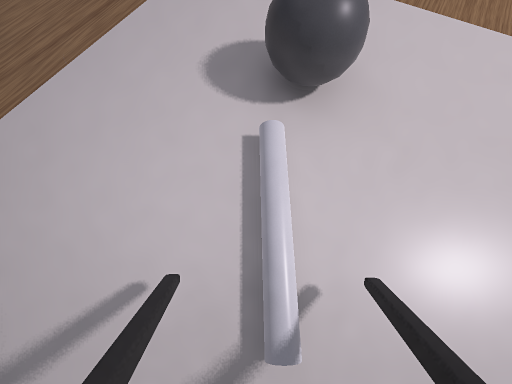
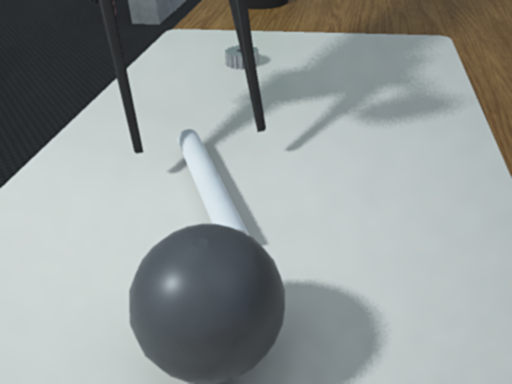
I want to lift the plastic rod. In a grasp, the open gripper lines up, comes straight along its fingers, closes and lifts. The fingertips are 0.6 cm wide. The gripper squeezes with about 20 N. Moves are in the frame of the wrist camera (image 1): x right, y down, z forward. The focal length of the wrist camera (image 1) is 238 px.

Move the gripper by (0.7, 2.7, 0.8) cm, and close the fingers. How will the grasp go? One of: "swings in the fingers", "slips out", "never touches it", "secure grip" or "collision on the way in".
secure grip

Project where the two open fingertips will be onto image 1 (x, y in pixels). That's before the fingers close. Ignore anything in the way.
(198, 324) and (370, 326)

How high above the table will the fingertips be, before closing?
0.6 cm

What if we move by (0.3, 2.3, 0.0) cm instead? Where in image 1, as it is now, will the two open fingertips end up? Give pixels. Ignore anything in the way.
(186, 324) and (370, 327)

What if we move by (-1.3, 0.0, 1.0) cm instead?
(161, 271) and (330, 274)
